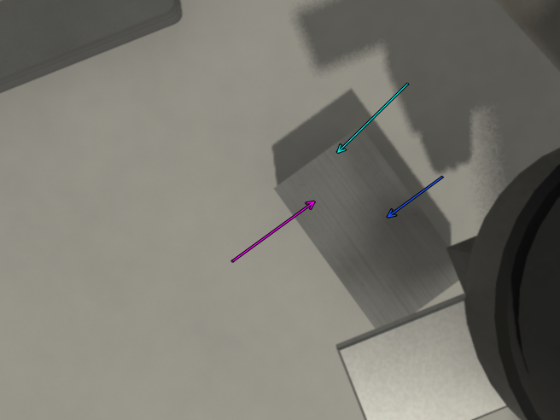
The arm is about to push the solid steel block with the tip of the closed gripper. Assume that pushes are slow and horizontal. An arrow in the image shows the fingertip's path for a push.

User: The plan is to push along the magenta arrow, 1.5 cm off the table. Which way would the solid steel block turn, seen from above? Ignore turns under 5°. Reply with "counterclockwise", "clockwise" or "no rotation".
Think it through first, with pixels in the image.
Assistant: The push goes from (232, 261) to (313, 201).
In the image, it goes mostly right.
The center of mass is at (367, 230).
The push's line passes above the center of mass.
Pushing right, above the center of mass, turns it clockwise.
Answer: clockwise
